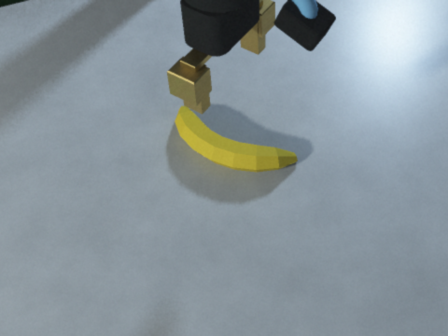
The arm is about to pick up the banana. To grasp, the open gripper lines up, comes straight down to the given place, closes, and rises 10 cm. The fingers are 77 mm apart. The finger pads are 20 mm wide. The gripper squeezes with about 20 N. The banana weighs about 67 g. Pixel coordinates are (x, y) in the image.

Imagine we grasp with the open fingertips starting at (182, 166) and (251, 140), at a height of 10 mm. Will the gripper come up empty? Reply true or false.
false
